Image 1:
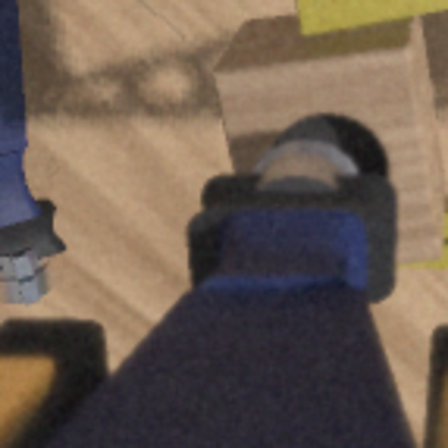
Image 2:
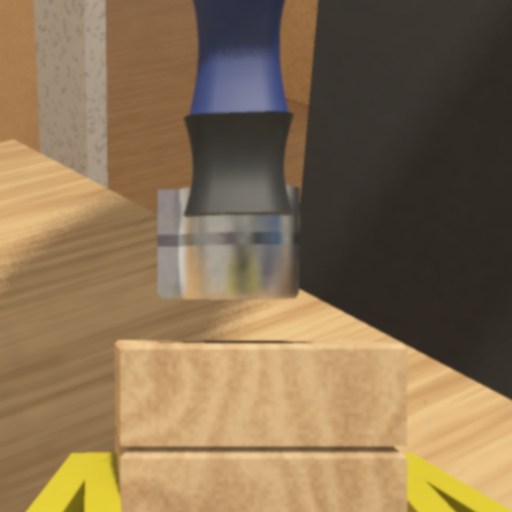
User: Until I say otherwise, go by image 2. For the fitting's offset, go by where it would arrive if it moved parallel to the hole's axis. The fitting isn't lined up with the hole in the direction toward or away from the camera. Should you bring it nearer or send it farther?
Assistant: Nearer

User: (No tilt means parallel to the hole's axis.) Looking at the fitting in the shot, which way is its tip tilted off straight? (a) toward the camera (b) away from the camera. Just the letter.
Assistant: b

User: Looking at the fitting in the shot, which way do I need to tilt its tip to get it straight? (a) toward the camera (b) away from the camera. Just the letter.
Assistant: a

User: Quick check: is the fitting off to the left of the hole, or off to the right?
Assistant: It's off to the left.

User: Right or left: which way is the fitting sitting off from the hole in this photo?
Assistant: left

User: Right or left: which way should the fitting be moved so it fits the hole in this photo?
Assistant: right
